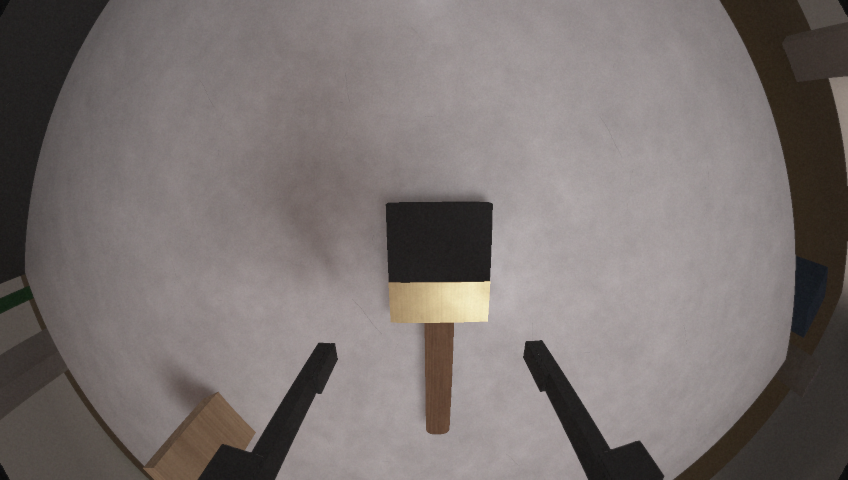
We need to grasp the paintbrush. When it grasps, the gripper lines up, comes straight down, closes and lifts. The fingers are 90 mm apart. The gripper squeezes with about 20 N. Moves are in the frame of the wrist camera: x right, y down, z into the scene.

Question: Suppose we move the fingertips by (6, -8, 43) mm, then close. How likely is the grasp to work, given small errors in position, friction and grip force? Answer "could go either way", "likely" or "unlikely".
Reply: could go either way

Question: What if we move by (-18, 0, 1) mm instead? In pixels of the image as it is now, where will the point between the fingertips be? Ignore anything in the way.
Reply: (392, 352)

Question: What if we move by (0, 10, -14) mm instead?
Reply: (430, 385)

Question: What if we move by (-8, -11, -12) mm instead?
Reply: (412, 341)

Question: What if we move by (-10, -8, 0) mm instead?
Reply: (409, 336)
